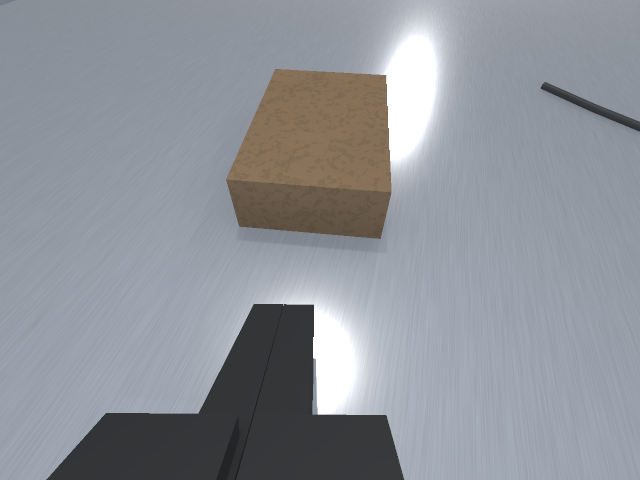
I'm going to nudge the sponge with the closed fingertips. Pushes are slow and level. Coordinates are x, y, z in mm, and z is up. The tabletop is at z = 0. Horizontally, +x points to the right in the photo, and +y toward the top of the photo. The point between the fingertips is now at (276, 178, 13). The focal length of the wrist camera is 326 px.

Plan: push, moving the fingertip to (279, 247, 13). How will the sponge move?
It slides along with almost no turn.

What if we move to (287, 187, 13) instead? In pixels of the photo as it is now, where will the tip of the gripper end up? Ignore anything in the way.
(319, 314)

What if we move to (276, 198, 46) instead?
(280, 215)
